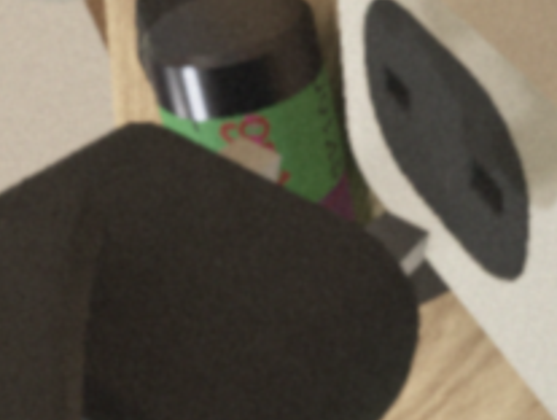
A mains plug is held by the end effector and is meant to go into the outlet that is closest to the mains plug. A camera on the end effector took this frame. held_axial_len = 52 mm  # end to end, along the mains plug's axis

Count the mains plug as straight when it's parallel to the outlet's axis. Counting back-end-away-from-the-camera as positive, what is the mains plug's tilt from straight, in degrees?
-32 degrees
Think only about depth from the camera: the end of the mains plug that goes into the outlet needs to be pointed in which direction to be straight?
Toward the camera
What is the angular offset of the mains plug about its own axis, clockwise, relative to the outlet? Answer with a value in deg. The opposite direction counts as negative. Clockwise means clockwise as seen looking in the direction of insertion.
2
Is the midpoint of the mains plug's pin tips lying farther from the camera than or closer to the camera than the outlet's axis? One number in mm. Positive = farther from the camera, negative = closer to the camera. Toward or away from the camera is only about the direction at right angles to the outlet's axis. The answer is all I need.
-0.1
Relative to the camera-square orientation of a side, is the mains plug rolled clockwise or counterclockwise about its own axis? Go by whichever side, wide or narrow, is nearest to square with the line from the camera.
Counterclockwise
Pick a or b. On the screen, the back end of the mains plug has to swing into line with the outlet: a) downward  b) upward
b
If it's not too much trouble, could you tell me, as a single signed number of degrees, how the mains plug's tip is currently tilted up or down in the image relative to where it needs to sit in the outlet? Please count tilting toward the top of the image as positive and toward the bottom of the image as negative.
+11°
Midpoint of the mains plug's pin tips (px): (331, 193)
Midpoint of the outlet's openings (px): (438, 135)
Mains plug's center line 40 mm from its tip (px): (107, 379)
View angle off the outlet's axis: 67°
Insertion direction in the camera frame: [0.85, -0.32, 0.41]
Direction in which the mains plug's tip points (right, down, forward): [0.46, -0.29, 0.84]
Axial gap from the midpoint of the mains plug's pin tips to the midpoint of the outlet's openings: 16.4 mm
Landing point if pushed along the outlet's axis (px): (442, 144)
